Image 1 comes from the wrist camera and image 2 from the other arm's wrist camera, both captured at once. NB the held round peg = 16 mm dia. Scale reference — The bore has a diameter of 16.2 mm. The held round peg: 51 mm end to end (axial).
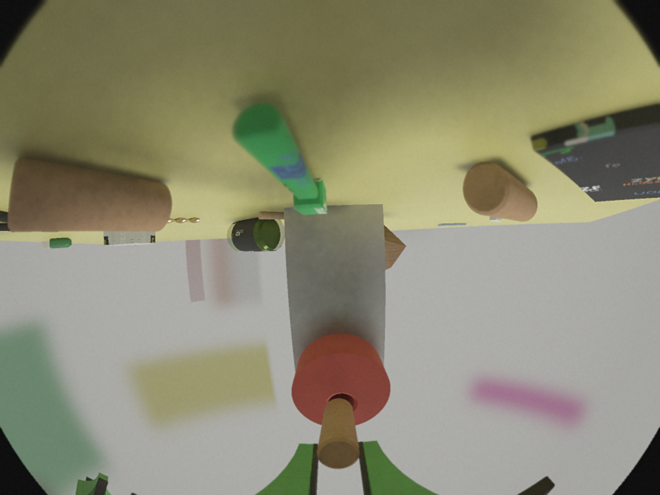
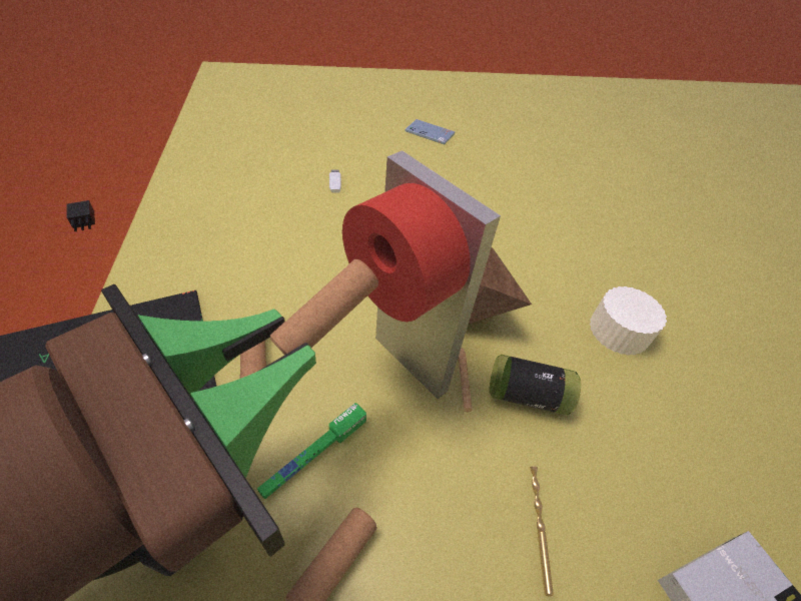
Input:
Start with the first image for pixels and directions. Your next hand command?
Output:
Swing the held round peg's tail end 20° away from the viewer, pivoting on its tip. Shift the held round peg 2 mm to the right and 4 mm away from the viewer. Then push it straight in.
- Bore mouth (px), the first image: [341, 404]
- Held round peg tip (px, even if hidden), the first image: [338, 410]
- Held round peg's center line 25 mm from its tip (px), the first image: [338, 428]
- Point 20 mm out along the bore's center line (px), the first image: [342, 426]
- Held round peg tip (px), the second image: [367, 271]
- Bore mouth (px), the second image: [382, 253]
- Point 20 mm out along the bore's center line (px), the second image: [346, 272]
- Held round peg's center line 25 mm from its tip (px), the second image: [326, 309]
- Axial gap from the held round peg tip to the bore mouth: 10 mm
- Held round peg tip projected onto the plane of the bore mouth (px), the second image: [384, 262]
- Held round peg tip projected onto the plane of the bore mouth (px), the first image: [338, 400]
